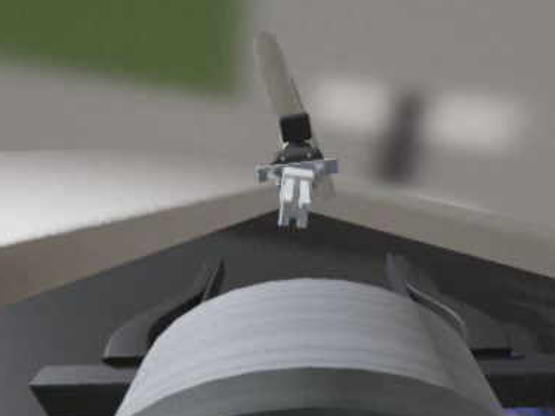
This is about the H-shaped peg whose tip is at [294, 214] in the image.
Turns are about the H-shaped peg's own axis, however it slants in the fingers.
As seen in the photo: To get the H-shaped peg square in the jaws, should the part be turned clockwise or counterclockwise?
counterclockwise
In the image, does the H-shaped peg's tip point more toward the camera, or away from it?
toward
